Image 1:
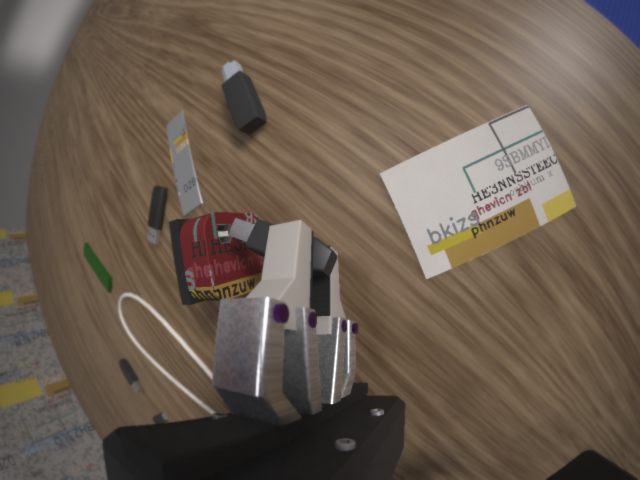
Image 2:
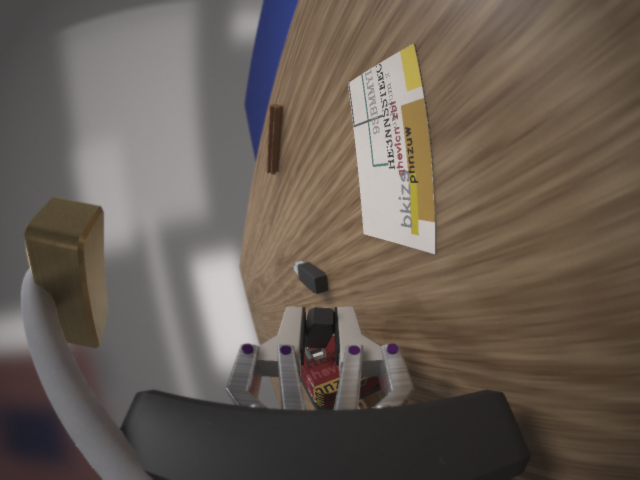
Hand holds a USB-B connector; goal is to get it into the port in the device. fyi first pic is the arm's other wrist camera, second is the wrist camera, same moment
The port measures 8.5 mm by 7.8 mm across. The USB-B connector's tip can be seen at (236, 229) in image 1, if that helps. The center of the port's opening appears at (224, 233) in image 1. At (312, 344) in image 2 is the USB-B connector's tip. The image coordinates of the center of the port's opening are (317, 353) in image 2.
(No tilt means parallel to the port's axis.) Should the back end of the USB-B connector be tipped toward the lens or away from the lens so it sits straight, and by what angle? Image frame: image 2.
Away from the lens, 23.8°
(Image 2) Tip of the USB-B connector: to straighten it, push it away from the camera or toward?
Toward
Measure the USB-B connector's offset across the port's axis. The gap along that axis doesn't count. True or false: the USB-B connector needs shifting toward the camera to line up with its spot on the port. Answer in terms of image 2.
False
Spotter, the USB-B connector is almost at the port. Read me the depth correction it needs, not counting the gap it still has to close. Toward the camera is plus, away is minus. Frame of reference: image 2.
-1.1 mm
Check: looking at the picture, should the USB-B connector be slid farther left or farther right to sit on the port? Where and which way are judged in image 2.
Farther right
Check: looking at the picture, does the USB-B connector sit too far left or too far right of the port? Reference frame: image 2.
Too far left
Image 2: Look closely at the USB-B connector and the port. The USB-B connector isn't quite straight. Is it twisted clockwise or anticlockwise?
clockwise
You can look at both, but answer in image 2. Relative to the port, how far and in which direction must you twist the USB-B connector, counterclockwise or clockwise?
Twist it 24.4° counterclockwise.
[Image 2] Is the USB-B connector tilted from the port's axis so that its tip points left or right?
left
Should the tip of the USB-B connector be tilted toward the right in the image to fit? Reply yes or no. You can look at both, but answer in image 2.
yes
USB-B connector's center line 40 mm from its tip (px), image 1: (322, 260)
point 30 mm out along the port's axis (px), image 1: (281, 221)
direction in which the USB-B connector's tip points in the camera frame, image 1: [-0.88, -0.28, 0.39]
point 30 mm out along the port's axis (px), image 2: (317, 318)
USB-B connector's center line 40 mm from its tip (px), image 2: (322, 318)
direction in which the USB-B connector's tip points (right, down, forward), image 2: [-0.13, 0.63, 0.77]
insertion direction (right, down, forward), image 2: [0.00, 0.89, 0.45]
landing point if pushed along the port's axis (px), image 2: (312, 354)
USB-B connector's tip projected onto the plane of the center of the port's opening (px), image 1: (219, 233)
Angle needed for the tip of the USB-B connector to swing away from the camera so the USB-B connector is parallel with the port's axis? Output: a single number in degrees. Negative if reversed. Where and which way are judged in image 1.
-5.6
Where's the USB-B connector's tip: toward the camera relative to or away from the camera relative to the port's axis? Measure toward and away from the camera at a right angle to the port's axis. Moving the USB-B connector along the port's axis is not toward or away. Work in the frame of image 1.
toward
